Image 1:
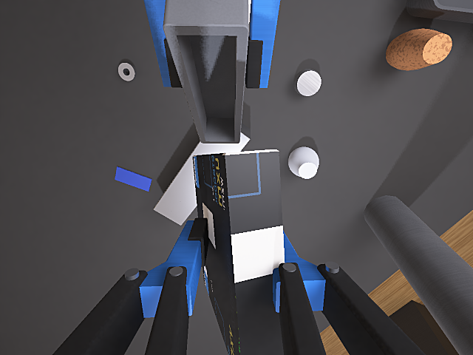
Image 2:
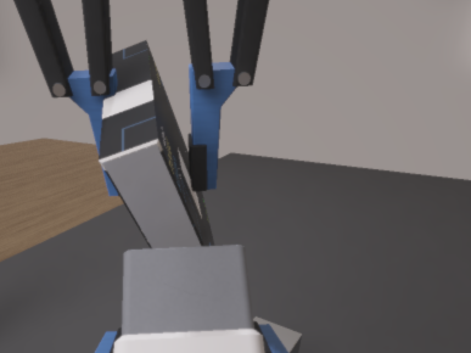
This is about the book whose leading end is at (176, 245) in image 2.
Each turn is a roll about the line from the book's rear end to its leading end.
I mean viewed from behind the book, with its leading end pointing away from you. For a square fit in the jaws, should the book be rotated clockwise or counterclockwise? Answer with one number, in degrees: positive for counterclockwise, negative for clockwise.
16
